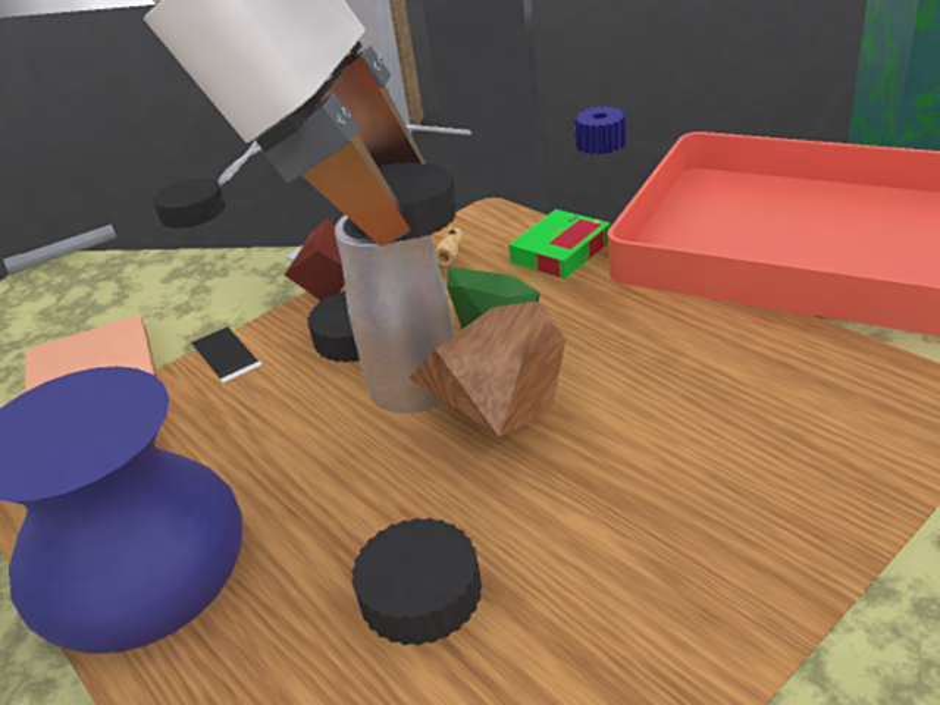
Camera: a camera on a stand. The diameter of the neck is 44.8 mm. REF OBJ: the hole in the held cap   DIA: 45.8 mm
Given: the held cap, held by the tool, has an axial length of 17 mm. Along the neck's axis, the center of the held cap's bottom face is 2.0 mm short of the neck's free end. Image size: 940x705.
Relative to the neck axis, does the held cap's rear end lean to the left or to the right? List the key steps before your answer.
Bottom at (402, 217)
10 mm back along its center line: (400, 197)
If it were straight, that would be at (399, 198)
The difference has a component of 1.4 px to the right
At about 2.17 px/mm, that's 1.4 / 2.17 = 0.6 mm
Its rear end leans asin(0.6 / 10) = 3° that way, so its bottom points to the left
Answer: Right
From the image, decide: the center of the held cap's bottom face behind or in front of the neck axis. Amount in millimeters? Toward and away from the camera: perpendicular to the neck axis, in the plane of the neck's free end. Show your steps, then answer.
Bottom at (402, 217), neck at (380, 221)
Gap along the axis ≈ 2.0 mm
Pushed straight on, it lands at (403, 221)
Its miss has a component of 4.2 px toward the viewer
Scale that way ≈ 0.97 px/mm
Offset = 4.2 / 0.97 = 4.3 mm
Answer: 4.3 mm in front
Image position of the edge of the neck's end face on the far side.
(377, 201)
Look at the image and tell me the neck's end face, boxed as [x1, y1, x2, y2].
[336, 200, 425, 244]
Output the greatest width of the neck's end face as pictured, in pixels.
91
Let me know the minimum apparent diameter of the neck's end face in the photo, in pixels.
41
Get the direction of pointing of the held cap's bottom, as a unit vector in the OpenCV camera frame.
[0.07, 0.84, 0.55]
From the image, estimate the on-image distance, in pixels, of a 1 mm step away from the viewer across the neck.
1.0
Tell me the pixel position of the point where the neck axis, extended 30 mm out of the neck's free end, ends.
(368, 162)
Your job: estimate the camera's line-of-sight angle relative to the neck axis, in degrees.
63
